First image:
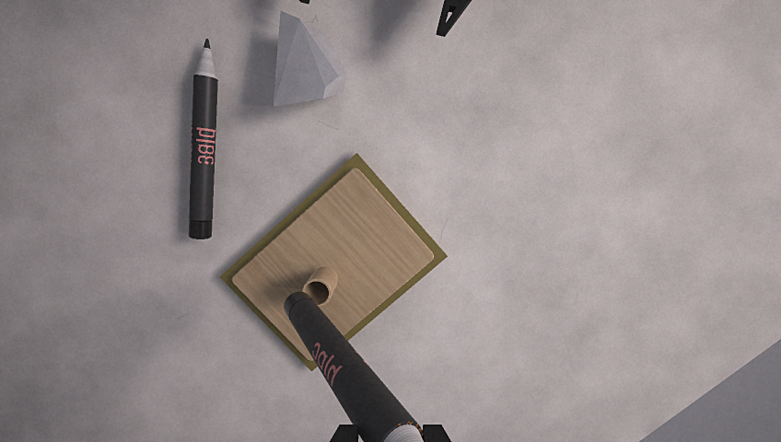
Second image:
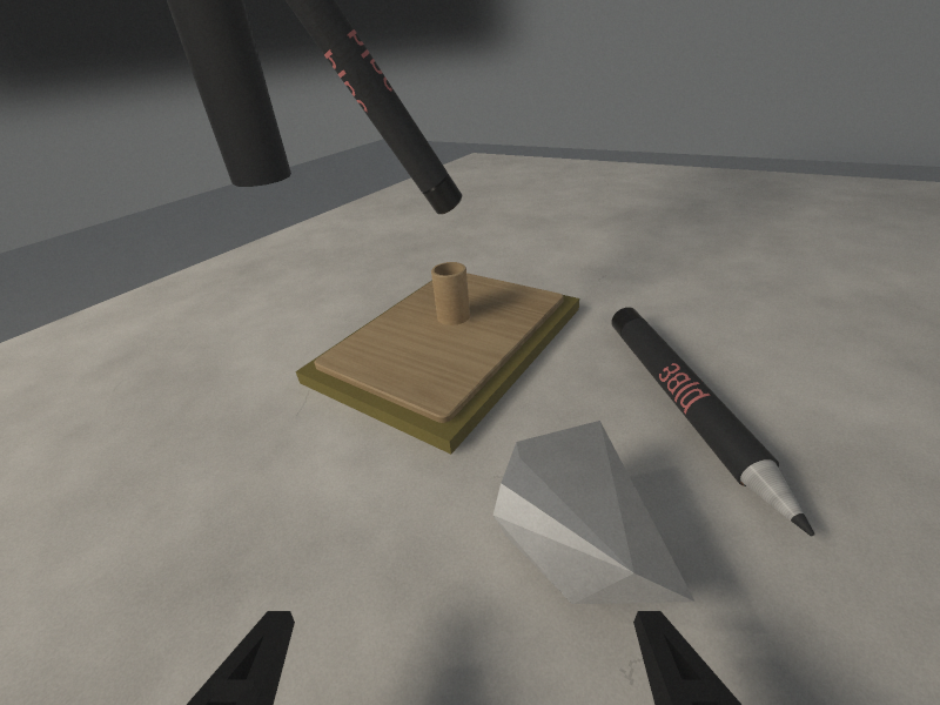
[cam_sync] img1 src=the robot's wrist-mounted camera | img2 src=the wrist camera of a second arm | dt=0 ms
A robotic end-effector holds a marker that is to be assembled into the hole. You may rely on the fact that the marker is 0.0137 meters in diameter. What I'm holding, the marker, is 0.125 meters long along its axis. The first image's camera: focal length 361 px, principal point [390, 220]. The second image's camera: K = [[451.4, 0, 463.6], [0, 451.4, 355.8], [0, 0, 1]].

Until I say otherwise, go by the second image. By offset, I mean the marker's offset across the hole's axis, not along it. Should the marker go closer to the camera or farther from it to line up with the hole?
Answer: Farther
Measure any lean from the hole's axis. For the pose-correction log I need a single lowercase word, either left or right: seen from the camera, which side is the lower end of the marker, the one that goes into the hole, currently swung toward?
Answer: right
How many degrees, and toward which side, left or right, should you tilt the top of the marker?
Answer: 28.5 degrees, right
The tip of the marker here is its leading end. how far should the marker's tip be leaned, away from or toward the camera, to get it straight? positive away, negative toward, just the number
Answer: -3.5°
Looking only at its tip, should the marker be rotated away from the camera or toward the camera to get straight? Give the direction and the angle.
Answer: Toward the camera, 3.5°
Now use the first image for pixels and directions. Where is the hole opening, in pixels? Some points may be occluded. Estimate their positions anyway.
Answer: [316, 293]
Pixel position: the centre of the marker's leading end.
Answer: [297, 304]
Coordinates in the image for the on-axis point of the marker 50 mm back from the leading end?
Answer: [331, 351]
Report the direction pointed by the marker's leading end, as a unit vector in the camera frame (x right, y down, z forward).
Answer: [-0.48, -0.15, 0.86]
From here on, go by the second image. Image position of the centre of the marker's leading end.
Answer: [450, 205]
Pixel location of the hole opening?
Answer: [448, 268]
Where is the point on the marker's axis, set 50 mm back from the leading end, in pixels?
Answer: [376, 97]
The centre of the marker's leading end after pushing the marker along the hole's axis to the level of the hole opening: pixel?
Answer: [456, 272]
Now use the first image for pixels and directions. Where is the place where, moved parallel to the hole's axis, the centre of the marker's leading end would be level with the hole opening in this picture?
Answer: [311, 284]
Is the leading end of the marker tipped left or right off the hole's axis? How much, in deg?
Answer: Left, 28.6 degrees
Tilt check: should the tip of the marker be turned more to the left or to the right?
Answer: right
